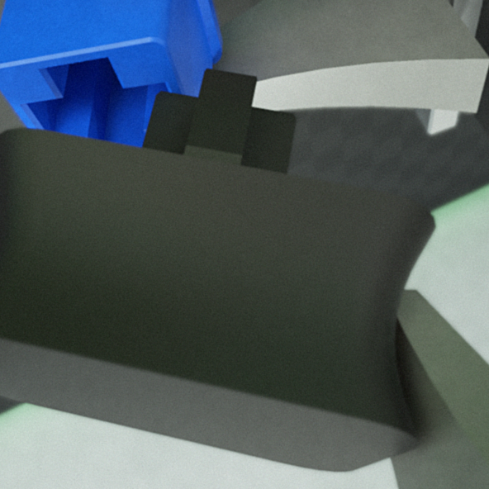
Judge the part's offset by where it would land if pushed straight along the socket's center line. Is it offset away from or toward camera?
Toward
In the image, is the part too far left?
No
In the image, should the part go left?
Yes
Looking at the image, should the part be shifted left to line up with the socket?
Yes
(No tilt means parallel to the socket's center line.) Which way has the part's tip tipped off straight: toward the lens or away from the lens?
Toward the lens, by 2.7°.
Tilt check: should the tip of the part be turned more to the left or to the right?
left
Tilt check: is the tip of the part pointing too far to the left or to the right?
right
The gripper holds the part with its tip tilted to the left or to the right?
The tip is tilted to the right.
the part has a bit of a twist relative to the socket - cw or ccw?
cw
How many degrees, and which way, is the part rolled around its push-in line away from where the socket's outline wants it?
17.3° clockwise.
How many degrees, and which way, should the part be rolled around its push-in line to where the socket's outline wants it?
17.3° counterclockwise.
